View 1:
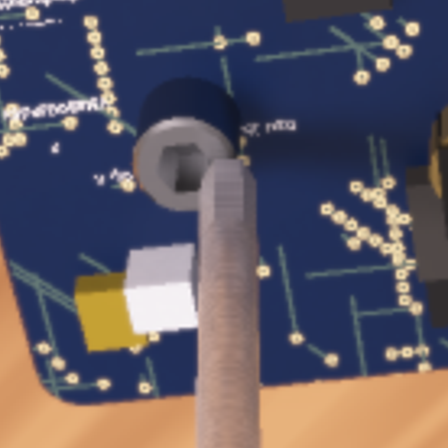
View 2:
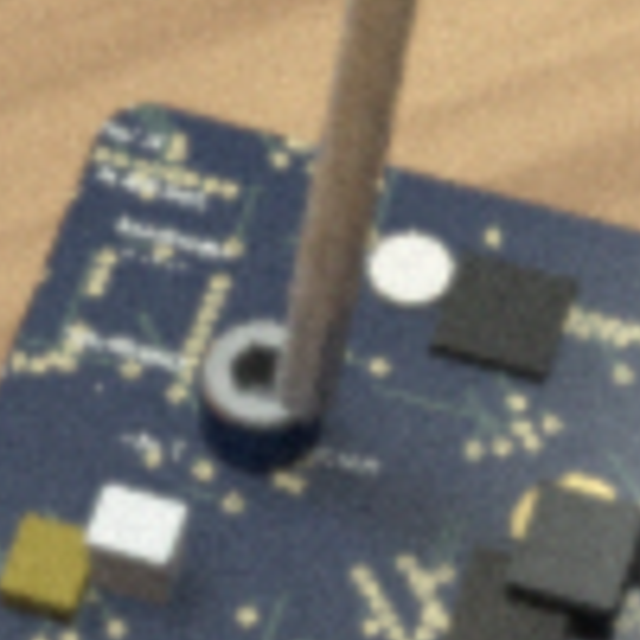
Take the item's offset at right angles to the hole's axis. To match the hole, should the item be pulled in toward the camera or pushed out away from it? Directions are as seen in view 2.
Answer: Pushed out
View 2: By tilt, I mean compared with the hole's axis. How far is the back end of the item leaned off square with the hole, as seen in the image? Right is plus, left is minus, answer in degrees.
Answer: 6°
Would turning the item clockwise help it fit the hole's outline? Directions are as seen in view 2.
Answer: No.
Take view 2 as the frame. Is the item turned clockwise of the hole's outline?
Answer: Yes.
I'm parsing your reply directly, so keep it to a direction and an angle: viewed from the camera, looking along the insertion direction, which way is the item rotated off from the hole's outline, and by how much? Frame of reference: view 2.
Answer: clockwise 10°
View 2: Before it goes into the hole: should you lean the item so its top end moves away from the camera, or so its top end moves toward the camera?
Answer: toward
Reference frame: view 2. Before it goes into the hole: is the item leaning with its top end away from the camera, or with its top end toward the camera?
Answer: away
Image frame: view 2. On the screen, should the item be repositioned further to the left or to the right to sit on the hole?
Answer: It should be repositioned further to the left.
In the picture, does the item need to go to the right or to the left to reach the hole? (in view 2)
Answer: It needs to go to the left.
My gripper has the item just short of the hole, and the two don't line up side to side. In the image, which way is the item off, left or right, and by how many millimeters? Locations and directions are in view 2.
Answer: Right, 3 mm
